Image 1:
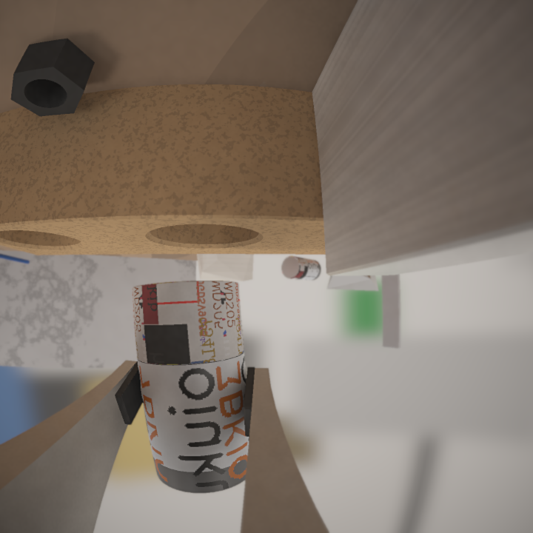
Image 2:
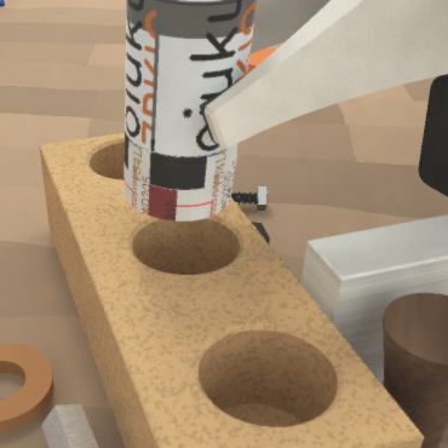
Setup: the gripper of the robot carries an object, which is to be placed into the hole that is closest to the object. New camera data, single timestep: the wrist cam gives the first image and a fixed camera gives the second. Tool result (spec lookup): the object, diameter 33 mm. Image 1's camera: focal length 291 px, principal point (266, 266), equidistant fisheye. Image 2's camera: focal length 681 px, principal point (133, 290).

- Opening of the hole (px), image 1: (204, 238)
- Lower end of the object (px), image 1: (185, 285)
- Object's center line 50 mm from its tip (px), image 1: (201, 439)
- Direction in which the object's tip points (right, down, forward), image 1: [-0.08, -0.99, 0.13]
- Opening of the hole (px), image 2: (185, 240)
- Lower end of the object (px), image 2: (177, 192)
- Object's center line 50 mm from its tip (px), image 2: (189, 27)
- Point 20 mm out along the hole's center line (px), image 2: (186, 184)
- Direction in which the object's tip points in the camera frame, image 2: [-0.02, 0.77, 0.64]
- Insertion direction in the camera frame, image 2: [0.03, 0.79, 0.61]
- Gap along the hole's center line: 14.5 mm
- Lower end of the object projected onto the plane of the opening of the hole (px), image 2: (176, 231)
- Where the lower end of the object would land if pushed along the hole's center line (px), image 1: (186, 239)
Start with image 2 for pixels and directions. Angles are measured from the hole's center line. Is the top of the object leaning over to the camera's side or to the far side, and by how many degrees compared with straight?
To the camera's side, 2 degrees.
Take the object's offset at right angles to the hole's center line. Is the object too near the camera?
No
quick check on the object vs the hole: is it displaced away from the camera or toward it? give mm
away from the camera, 5.1 mm
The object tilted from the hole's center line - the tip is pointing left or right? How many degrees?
Left, 3 degrees
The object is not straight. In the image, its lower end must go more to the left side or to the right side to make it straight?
right
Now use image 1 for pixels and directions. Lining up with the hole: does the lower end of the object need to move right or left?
Right
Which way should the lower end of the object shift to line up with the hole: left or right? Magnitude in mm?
Right, 5.6 mm
